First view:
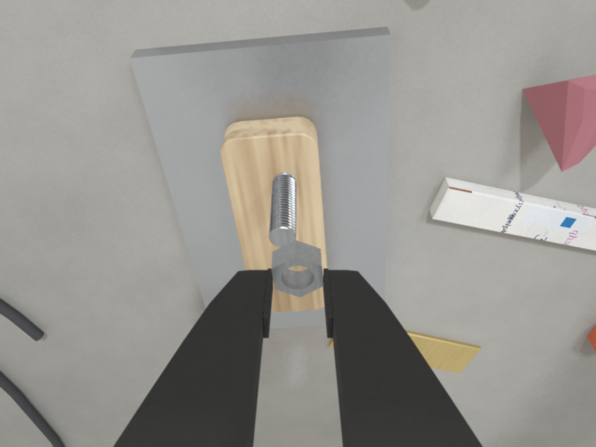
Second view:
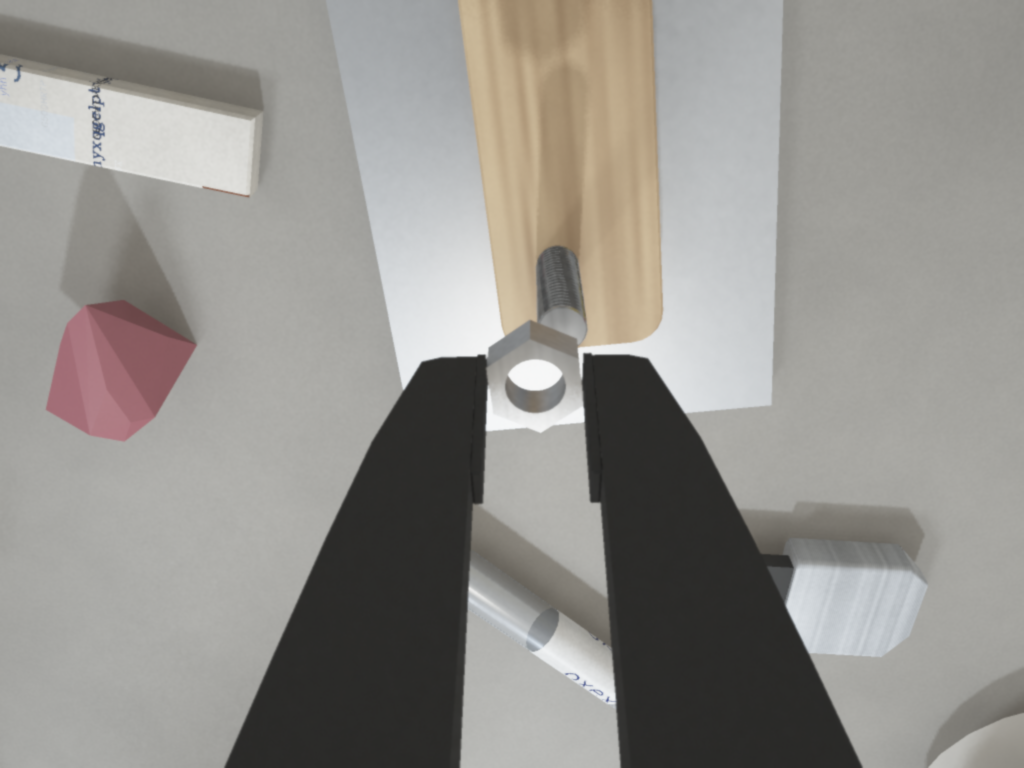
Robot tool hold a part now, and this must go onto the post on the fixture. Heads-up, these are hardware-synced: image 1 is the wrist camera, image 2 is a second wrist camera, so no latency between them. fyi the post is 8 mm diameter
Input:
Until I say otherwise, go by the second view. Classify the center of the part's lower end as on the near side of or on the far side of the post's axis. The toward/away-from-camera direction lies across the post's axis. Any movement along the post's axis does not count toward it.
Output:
far side
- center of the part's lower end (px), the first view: [297, 259]
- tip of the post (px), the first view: [282, 237]
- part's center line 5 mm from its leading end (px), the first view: [297, 272]
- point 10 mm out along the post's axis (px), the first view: [281, 262]
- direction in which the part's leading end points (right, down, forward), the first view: [0.00, -0.63, 0.78]
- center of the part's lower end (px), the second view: [535, 364]
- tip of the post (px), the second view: [562, 329]
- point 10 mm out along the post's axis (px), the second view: [564, 358]
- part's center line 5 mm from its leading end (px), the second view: [535, 381]
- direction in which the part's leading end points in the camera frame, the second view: [0.02, -0.48, 0.88]
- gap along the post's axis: 10.0 mm
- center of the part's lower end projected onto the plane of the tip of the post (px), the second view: [534, 335]
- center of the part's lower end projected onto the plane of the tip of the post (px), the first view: [297, 235]
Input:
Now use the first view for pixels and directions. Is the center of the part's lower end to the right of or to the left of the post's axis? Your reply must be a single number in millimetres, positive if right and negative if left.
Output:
4.3
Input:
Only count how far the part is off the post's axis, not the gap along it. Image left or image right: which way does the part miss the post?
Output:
Image right
